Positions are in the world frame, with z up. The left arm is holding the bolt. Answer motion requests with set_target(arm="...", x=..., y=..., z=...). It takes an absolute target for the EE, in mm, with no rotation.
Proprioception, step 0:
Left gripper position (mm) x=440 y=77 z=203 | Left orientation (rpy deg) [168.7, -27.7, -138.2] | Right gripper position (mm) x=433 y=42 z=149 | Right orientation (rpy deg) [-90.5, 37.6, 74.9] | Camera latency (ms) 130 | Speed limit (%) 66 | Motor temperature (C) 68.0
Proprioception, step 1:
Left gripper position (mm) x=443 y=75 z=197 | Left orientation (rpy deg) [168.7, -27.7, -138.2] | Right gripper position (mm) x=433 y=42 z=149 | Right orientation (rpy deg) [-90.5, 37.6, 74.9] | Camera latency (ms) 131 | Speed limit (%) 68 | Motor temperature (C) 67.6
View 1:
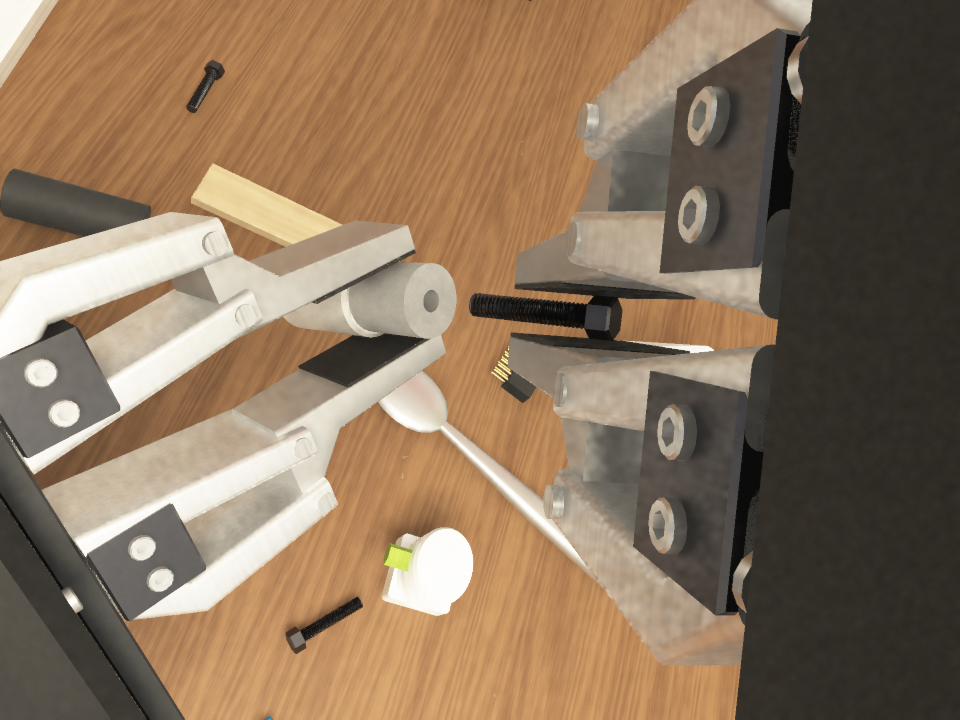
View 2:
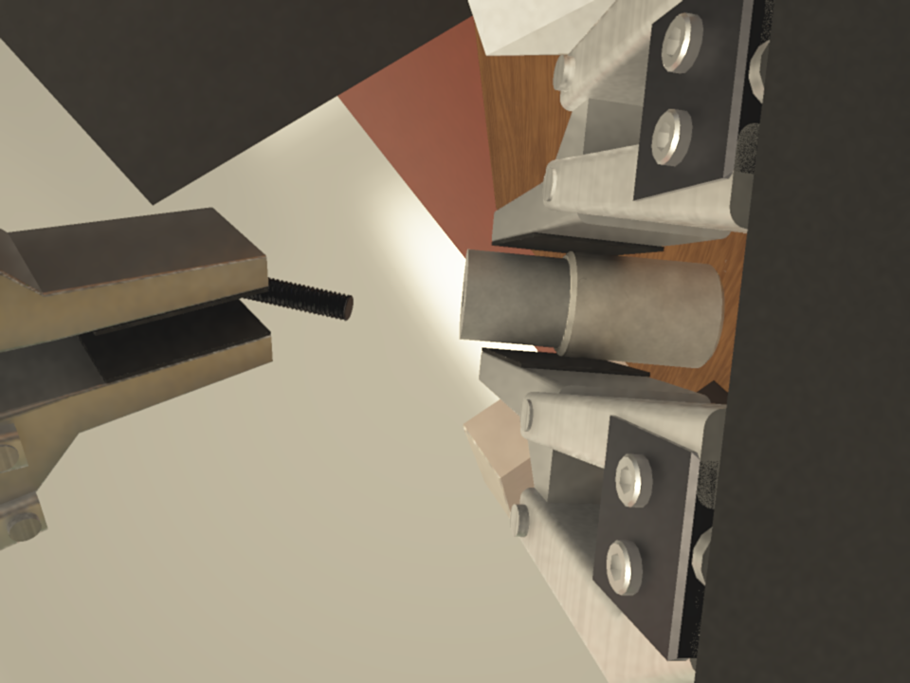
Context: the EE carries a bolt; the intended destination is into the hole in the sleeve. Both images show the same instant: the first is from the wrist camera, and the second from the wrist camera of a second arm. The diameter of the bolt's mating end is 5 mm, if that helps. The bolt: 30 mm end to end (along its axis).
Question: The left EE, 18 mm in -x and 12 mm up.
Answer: set_target(arm="left", x=425, y=75, z=209)
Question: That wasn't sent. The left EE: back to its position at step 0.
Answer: set_target(arm="left", x=440, y=77, z=203)
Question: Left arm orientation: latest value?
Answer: [168.7, -27.7, -138.2]
